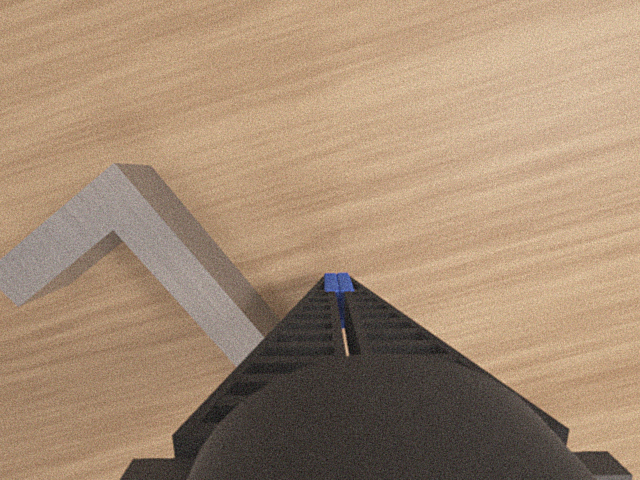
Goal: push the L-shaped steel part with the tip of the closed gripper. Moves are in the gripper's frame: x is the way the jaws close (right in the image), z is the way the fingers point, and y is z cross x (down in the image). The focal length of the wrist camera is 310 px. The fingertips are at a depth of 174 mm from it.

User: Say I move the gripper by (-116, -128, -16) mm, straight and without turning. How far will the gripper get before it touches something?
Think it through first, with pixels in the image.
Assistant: Path of the gripper's tip: (336, 289) to (66, 20)
Height above the table: 15 mm to 31 mm
Nothing is in the way.
Answer: All the way

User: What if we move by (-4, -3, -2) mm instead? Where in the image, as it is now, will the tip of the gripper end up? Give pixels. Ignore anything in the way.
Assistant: (329, 284)
